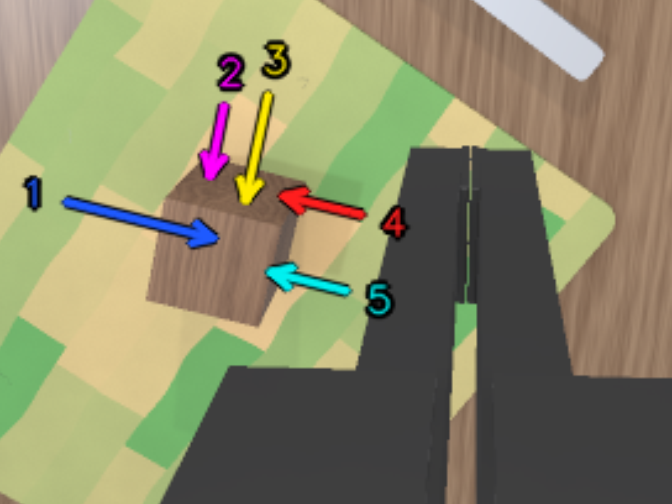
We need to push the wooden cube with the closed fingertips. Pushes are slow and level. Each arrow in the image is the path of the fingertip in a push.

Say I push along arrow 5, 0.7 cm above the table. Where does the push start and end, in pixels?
From (346, 290) to (271, 272)

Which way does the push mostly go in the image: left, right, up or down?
left

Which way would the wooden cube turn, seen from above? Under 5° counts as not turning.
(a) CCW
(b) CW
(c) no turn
b
